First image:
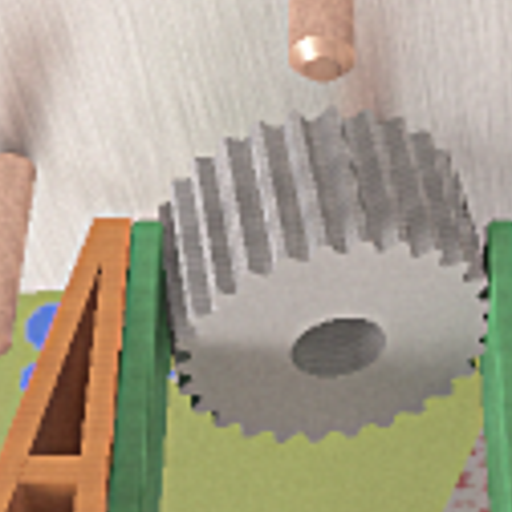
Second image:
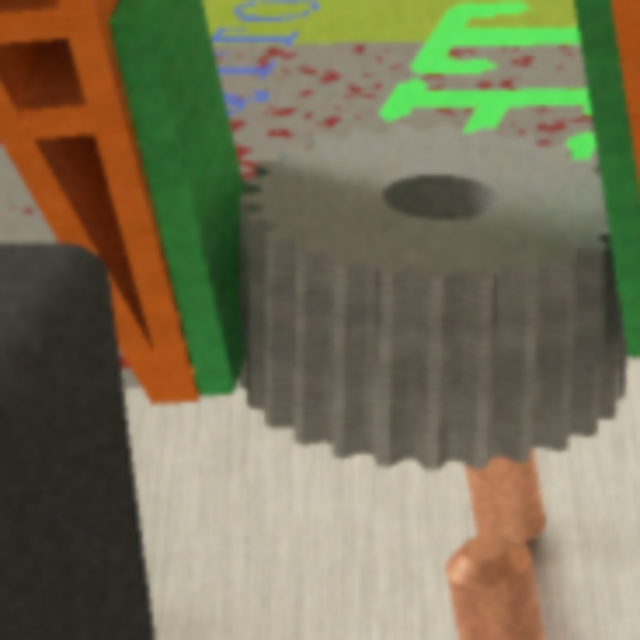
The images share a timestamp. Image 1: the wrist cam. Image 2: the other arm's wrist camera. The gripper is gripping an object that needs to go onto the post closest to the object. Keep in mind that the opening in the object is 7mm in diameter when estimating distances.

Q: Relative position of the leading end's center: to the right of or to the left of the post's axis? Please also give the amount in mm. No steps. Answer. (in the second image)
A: 1 mm left
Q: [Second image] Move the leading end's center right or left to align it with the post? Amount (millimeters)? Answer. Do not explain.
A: 1 mm right
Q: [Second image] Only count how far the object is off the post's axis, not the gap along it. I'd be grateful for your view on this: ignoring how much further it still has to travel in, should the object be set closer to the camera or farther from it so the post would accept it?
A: farther
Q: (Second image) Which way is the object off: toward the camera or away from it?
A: Toward the camera, 1 mm.
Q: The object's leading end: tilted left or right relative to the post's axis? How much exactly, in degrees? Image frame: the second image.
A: 11° left
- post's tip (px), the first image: [322, 69]
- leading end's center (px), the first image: [309, 213]
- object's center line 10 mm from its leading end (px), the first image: [332, 318]
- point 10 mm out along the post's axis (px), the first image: [322, 166]
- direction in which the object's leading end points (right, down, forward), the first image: [-0.18, -0.64, 0.75]
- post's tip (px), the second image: [485, 546]
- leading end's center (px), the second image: [435, 380]
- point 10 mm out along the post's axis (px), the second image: [462, 416]
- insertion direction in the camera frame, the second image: [0.06, 0.87, 0.49]
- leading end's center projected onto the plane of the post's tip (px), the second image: [468, 560]
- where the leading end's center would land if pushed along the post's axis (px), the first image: [310, 80]
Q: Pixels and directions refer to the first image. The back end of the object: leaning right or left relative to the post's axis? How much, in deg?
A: 10° right
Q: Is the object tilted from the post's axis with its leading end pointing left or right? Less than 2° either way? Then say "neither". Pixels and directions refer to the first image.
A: left
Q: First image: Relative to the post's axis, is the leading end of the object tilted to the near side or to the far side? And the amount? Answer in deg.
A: 4° to the far side
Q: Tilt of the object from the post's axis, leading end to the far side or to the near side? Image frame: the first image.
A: far side
